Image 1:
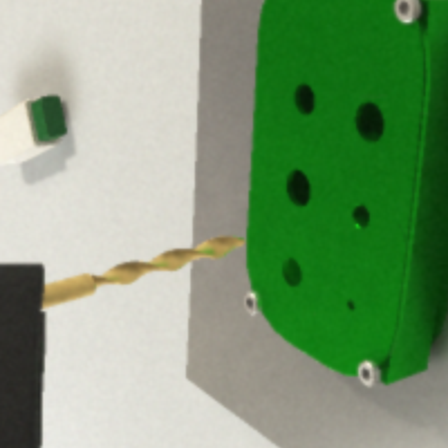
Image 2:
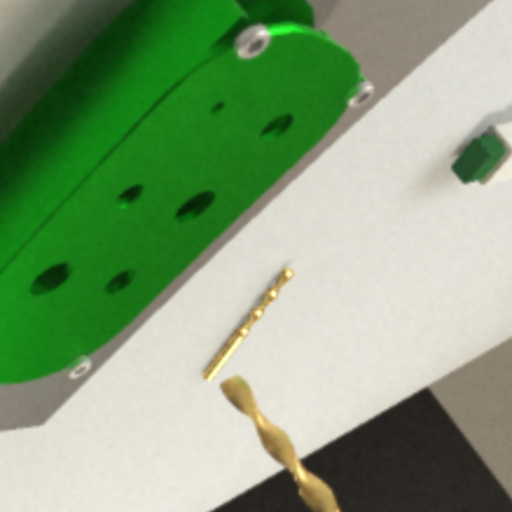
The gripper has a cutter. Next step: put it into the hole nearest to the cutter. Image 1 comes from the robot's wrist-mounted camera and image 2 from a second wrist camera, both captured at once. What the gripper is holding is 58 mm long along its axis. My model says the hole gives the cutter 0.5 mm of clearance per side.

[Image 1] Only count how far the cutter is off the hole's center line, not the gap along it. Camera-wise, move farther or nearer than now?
Farther
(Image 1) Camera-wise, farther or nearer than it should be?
Nearer
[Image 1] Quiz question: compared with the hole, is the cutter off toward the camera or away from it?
Toward it
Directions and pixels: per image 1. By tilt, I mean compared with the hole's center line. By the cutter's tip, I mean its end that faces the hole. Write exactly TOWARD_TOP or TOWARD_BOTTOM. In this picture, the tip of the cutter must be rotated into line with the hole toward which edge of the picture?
TOWARD_BOTTOM
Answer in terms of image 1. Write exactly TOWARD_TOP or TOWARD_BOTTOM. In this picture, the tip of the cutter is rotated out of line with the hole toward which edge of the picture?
TOWARD_TOP
